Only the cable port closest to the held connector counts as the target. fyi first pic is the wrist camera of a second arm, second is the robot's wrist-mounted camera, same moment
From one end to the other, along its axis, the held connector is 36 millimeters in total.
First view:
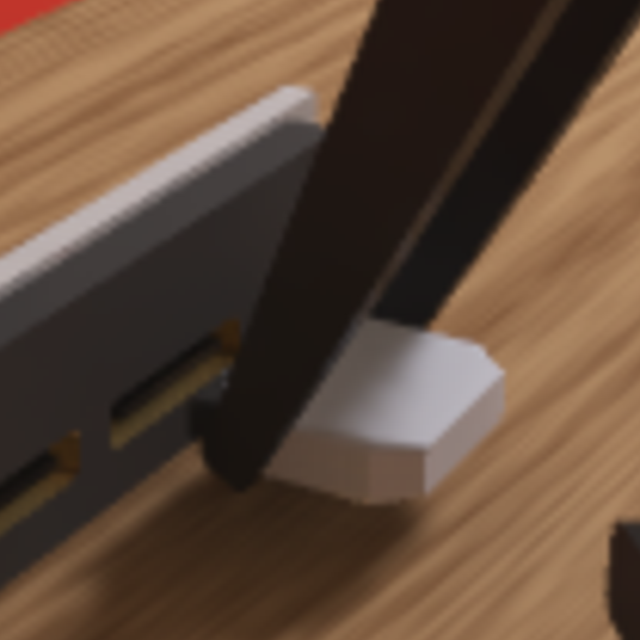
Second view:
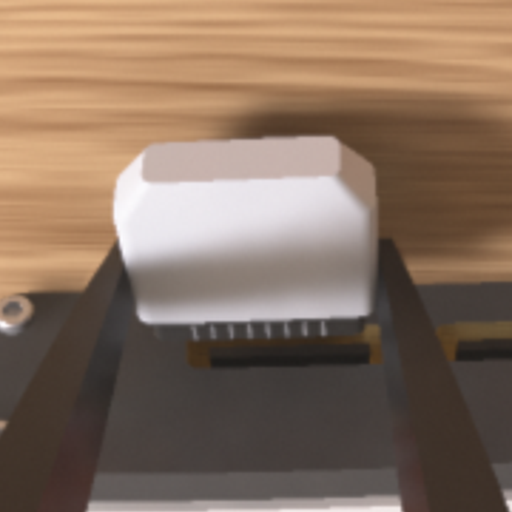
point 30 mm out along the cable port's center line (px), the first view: (353, 434)
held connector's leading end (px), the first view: (244, 374)
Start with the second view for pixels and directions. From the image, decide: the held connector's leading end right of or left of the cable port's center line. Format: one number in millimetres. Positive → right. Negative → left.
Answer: -4.6
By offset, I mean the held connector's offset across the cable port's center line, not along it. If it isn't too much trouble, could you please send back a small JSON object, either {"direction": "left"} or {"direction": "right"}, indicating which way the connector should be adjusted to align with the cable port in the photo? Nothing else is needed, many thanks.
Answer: {"direction": "right"}
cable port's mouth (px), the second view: (289, 347)
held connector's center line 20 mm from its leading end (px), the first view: (367, 406)
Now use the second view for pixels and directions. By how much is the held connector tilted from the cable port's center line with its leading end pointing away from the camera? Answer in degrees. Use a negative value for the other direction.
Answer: 0
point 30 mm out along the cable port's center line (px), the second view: (289, 222)
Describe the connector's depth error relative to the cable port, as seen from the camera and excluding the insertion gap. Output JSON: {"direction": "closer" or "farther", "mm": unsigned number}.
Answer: {"direction": "closer", "mm": 1.4}
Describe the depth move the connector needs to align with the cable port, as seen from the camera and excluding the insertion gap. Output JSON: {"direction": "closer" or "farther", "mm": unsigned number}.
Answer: {"direction": "farther", "mm": 1.4}
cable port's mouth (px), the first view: (177, 380)
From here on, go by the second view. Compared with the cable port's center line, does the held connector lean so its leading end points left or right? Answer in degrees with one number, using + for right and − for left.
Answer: 3
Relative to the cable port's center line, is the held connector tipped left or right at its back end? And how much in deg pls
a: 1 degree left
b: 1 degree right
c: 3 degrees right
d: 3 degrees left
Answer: d
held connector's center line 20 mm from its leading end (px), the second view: (249, 236)
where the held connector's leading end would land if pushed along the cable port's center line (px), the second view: (261, 354)
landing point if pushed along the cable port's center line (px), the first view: (194, 359)
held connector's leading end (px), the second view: (260, 321)
